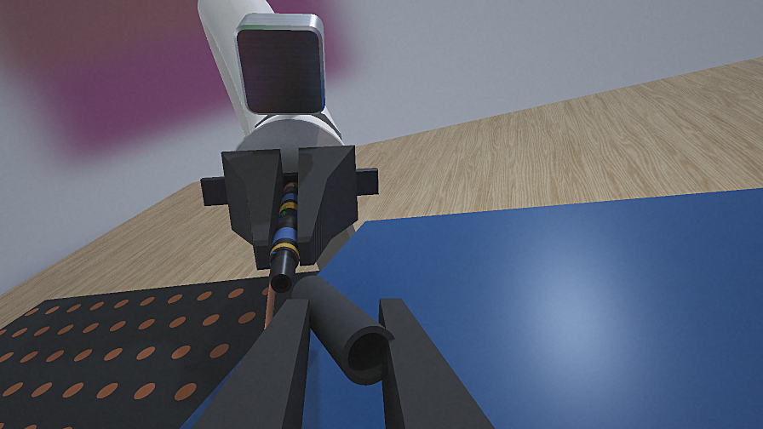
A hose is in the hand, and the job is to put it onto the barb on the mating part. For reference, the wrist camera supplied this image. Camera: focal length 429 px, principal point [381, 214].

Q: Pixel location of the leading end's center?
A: [311, 294]
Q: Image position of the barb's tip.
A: [281, 283]
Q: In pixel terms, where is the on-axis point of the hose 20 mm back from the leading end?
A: [333, 318]
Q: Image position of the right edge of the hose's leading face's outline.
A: [330, 294]
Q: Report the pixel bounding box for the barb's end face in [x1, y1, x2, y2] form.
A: [270, 274, 291, 293]
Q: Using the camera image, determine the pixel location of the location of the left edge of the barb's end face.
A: [270, 283]
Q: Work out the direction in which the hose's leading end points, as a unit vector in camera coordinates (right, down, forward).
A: [-0.39, -0.07, 0.92]
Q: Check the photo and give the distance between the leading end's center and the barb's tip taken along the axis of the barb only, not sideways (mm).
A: 10.2
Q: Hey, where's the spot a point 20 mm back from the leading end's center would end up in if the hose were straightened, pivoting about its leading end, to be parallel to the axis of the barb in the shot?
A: [312, 338]
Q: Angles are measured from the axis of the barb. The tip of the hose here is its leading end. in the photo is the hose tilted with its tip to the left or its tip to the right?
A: left
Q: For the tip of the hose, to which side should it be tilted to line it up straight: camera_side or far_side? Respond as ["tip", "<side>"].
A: ["tip", "camera_side"]
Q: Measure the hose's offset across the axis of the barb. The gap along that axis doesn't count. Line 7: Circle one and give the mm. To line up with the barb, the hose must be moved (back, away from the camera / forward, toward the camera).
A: Back, away from the camera, 1.9 mm
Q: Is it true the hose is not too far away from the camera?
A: Yes
